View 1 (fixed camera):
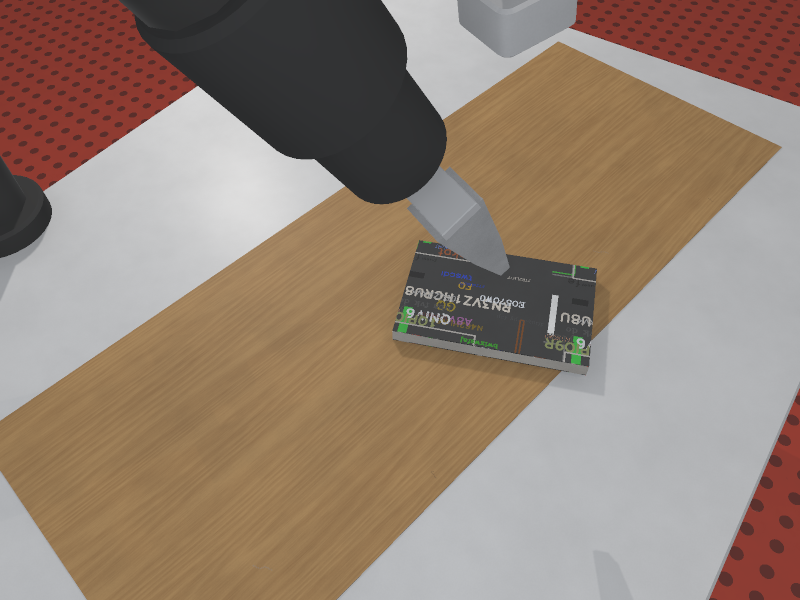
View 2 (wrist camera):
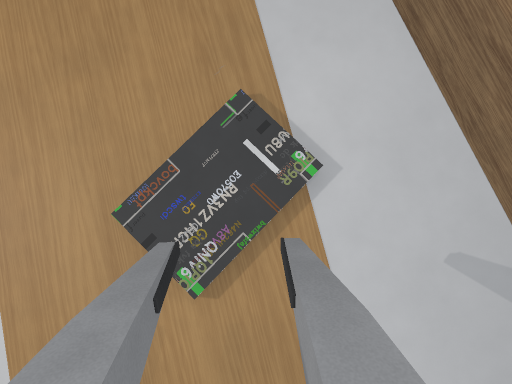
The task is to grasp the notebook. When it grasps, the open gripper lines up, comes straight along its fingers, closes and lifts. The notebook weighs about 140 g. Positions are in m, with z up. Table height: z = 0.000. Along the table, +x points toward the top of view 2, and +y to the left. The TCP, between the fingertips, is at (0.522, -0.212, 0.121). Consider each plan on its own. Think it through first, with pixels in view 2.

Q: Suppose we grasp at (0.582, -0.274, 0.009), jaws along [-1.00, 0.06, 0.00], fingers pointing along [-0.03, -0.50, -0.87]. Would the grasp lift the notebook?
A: Open fingertips: (313, 195) and (315, 141)
Their height above the table: 0.009 m
Way in: clear.
The fingers overlap it by 0.006 m from their tips.
They meet a corner or a slope.
That's too steep for friction to hold.
Answer: No.

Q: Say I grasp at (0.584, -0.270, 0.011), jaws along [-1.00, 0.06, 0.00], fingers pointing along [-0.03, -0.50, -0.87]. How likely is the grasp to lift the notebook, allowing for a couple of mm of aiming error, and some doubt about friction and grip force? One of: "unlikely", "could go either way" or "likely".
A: Open fingertips: (309, 193) and (311, 139)
Their height above the table: 0.011 m
Way in: clear.
The fingers overlap it by 0.004 m from their tips.
They meet a corner or a slope.
That's too steep for friction to hold.
Answer: unlikely

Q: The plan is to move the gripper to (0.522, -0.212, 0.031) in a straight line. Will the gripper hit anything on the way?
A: Path of the gripper's tip: (230, 245) to (238, 241)
Height above the table: 0.121 m to 0.031 m
Nothing is in the way.
Answer: No.

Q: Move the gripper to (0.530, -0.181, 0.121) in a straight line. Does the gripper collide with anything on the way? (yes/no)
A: Path of the gripper's tip: (230, 245) to (163, 227)
Height above the table: 0.121 m to 0.121 m
Nothing is in the way.
Answer: no
